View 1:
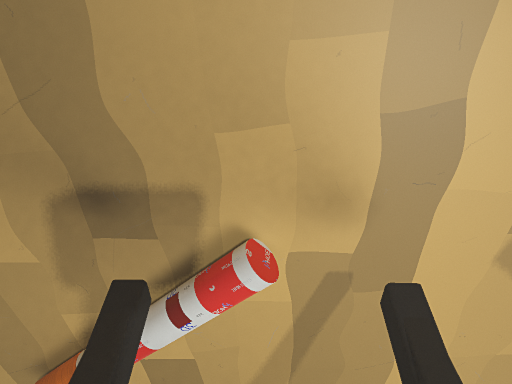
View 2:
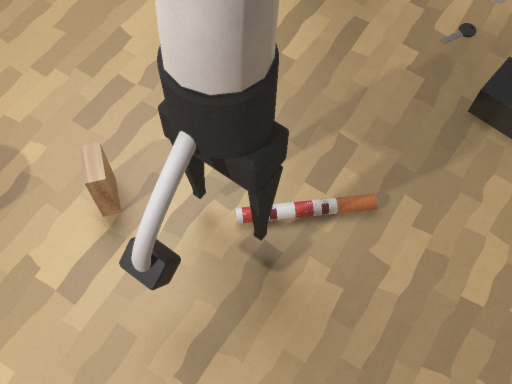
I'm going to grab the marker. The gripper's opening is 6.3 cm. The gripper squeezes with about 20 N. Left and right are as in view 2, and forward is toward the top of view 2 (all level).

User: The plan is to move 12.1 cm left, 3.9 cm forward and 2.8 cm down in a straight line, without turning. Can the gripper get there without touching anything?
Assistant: No
